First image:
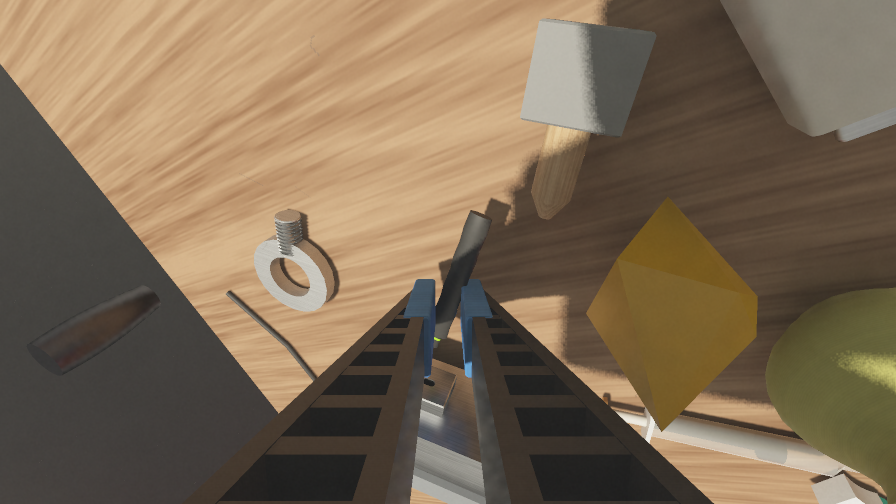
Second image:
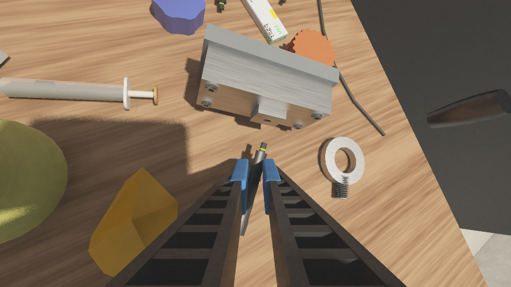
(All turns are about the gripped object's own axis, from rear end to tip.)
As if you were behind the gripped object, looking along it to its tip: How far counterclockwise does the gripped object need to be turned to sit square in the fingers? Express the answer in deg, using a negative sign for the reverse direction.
21
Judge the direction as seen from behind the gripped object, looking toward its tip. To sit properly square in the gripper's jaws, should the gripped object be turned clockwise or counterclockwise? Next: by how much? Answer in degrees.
counterclockwise, 21°
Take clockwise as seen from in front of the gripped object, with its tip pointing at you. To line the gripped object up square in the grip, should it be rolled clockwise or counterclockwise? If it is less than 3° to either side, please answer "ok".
clockwise
